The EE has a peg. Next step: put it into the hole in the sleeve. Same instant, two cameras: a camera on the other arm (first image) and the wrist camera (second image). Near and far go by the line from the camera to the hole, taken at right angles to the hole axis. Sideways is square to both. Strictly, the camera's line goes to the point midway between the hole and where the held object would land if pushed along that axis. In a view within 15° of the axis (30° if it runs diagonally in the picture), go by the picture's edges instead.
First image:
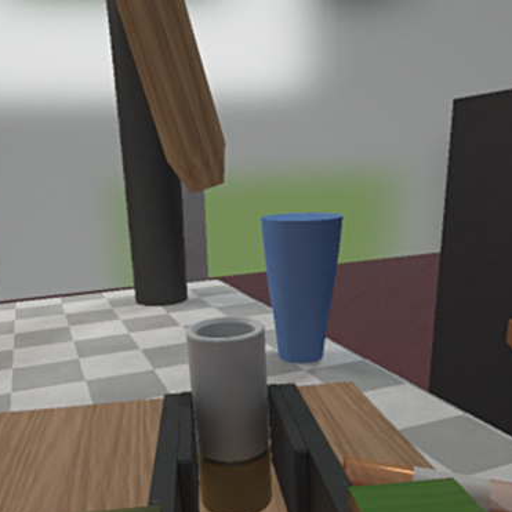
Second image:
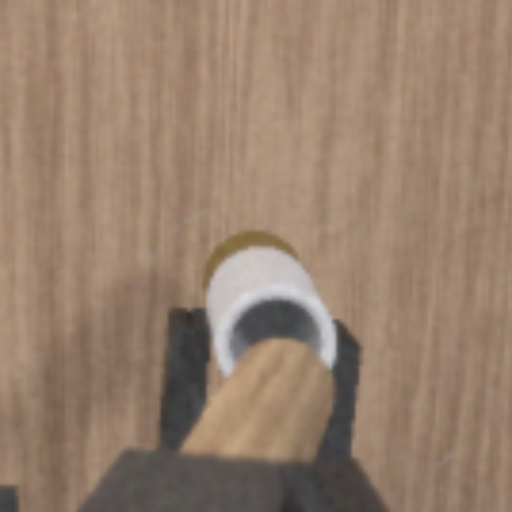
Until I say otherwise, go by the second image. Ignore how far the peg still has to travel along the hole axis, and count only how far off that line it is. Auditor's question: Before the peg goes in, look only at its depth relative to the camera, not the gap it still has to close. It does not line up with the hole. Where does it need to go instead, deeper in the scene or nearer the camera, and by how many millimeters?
Deeper in the scene, 5 mm
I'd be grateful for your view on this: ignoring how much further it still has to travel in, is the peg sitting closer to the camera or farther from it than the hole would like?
closer
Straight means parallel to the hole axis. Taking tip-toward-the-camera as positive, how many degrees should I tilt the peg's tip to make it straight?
5 degrees
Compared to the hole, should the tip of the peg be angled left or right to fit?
Left.
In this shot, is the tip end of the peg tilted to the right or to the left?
It's tilted to the right.
